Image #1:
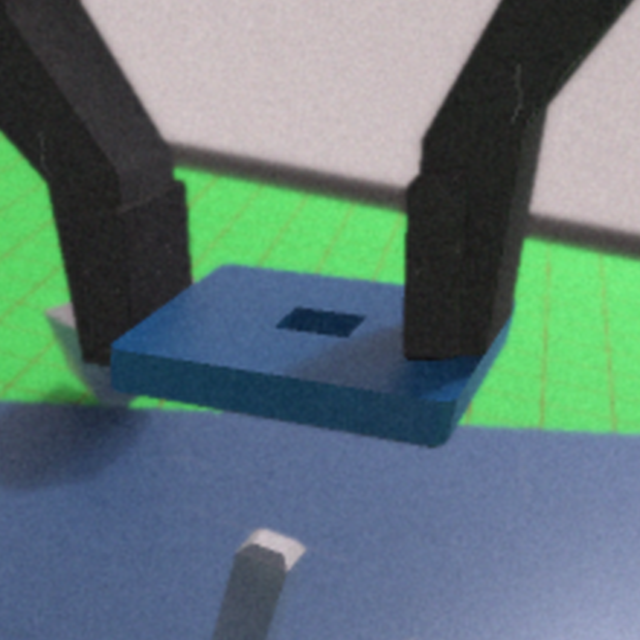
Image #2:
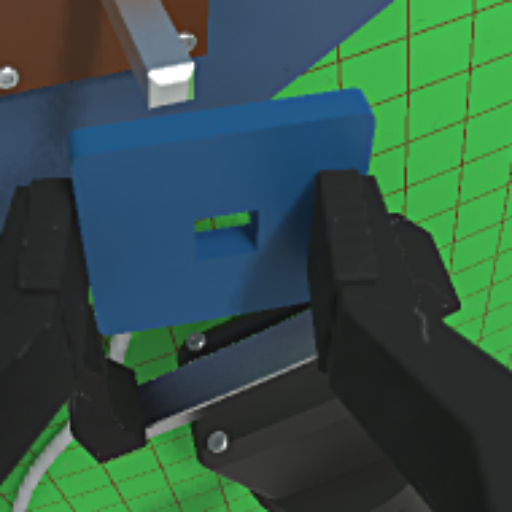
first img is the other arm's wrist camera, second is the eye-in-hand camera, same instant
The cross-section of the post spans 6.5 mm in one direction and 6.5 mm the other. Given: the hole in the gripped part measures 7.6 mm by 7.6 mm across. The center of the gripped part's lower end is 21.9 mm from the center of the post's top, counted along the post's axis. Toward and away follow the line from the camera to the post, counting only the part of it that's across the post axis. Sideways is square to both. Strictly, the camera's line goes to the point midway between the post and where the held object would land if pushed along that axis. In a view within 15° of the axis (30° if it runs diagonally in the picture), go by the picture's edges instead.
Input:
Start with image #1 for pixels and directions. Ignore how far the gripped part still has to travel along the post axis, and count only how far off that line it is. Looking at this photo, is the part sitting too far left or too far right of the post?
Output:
It's sitting too far left.

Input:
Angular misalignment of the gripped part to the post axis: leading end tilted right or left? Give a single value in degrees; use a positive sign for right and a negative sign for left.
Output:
8

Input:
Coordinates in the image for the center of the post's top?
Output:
[274, 541]

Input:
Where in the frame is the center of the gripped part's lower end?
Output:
[314, 364]

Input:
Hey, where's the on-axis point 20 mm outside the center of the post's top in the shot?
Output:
[322, 382]

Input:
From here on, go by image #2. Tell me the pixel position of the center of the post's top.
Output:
[174, 92]

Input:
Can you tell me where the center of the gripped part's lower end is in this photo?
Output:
[218, 208]

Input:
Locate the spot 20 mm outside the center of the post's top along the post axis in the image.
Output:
[223, 192]

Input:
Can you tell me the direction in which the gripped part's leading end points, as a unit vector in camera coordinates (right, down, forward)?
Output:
[-0.15, -0.64, 0.75]

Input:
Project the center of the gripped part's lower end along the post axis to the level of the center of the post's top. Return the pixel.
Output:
[165, 96]

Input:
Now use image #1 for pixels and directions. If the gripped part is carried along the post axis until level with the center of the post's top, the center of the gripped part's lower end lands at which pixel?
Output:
[262, 539]

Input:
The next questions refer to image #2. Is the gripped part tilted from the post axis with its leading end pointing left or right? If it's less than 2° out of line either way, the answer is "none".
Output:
right

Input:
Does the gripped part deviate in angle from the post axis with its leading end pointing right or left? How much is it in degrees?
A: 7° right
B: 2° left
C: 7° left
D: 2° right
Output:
A
